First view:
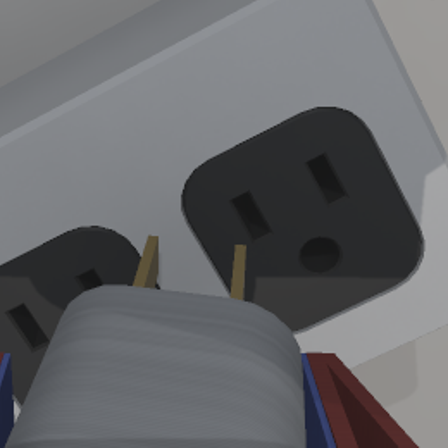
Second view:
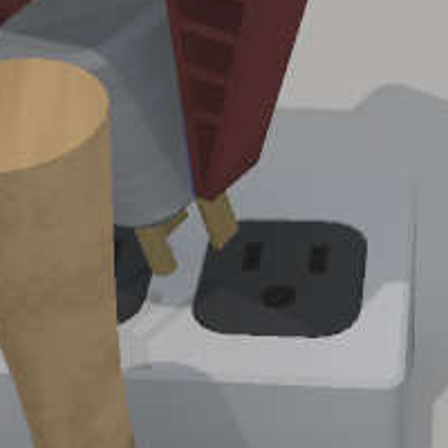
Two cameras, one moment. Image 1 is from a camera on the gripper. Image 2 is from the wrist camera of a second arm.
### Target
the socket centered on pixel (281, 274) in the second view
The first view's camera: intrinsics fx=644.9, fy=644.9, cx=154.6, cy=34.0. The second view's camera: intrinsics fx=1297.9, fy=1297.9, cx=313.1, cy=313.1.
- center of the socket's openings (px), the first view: x=303, y=226
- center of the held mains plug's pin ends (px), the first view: x=196, y=285
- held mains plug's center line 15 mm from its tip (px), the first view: x=182, y=365
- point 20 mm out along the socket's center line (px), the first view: x=340, y=309
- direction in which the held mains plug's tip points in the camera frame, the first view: [0.18, -0.31, 0.93]
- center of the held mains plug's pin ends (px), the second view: x=184, y=250
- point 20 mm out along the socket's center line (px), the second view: x=275, y=188
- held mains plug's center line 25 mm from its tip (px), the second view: x=141, y=141
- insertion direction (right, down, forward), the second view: [0.04, 0.74, 0.67]
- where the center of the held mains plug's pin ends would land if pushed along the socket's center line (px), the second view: x=187, y=266
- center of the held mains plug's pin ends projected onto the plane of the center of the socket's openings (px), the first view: x=194, y=270
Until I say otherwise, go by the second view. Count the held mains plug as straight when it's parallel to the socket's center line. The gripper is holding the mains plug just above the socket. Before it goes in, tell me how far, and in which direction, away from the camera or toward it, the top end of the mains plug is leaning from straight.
2 degrees, away from the camera
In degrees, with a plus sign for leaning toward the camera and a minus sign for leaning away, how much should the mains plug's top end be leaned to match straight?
+2°
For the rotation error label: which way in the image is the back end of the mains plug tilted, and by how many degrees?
Left, 11°
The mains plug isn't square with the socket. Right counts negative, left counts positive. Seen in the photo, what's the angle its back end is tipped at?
11°
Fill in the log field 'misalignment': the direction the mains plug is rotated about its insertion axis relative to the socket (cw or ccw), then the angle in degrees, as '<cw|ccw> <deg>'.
cw 29
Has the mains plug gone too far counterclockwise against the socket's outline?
No
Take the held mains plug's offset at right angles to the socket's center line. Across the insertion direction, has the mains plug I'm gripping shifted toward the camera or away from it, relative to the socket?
It has shifted away from the camera.
